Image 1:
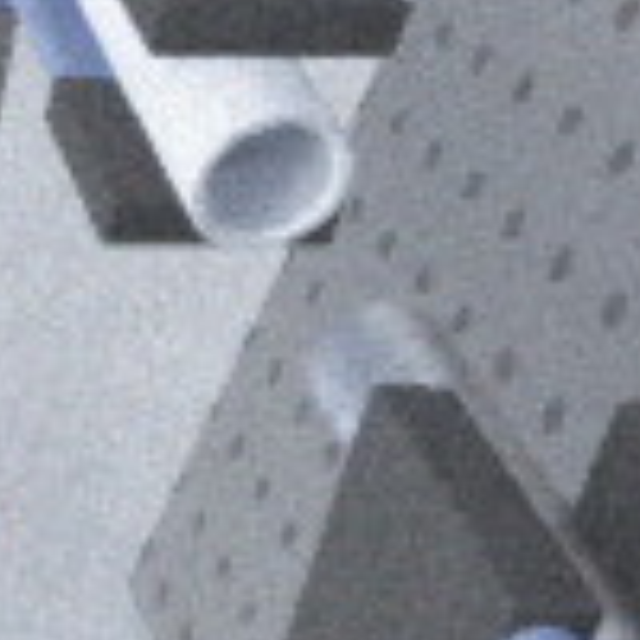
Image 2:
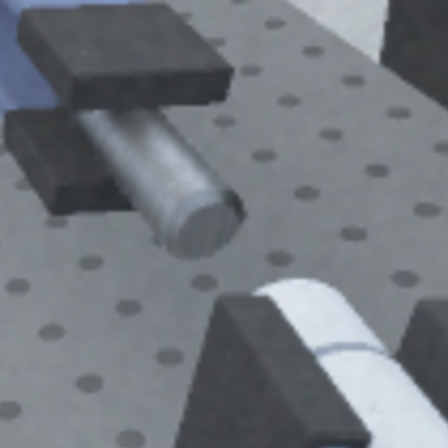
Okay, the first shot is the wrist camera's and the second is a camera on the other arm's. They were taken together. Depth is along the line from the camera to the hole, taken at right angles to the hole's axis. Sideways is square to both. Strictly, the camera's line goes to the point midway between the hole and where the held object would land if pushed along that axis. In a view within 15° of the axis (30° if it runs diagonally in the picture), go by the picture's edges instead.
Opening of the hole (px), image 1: (272, 183)
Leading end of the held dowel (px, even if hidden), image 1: (372, 354)
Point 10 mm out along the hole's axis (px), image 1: (307, 243)
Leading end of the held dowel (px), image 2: (208, 230)
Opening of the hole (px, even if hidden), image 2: (281, 335)
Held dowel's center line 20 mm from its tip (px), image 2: (149, 159)
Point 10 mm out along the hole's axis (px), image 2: (251, 292)
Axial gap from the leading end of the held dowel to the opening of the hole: 26.4 mm
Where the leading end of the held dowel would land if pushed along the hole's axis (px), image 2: (282, 335)
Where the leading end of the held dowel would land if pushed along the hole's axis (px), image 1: (271, 183)
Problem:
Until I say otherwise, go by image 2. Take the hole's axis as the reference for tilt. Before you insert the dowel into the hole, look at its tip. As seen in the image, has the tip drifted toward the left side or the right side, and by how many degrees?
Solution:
The right side, 3 degrees
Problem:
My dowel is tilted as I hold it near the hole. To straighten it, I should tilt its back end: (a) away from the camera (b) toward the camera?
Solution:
a
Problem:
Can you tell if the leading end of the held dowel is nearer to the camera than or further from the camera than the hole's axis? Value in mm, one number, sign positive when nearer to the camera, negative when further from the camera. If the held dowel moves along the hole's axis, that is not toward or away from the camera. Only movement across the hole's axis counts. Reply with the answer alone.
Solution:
0.0
